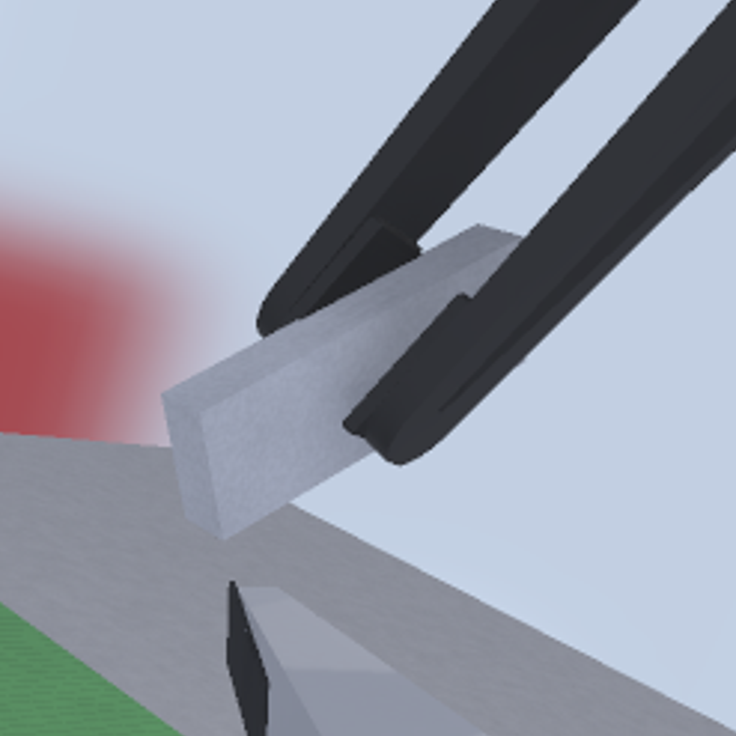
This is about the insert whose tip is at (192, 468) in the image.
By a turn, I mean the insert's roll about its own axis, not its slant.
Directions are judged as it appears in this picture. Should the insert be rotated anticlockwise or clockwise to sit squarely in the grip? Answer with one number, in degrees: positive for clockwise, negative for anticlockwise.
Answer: 26
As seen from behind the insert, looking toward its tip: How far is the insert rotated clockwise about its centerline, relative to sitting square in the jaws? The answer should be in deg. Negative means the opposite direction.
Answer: 26
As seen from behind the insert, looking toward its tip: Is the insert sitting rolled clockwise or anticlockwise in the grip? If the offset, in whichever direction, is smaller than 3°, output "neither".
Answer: Clockwise
